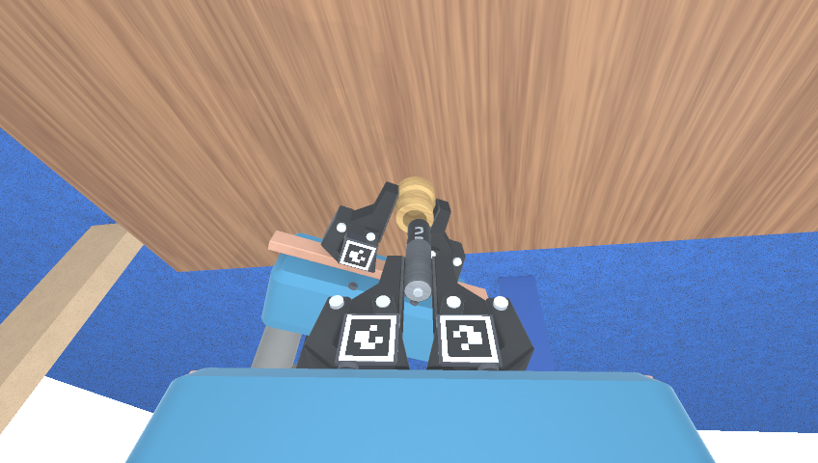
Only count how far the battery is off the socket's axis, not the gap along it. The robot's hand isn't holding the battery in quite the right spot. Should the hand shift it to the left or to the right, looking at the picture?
It should shift it to the left.
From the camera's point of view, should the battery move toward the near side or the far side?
Toward the near side.
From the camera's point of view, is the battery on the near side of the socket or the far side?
The far side.
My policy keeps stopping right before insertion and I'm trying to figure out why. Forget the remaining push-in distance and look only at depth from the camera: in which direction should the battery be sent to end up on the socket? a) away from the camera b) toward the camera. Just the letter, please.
b
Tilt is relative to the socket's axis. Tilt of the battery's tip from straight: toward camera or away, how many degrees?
Away, 8°
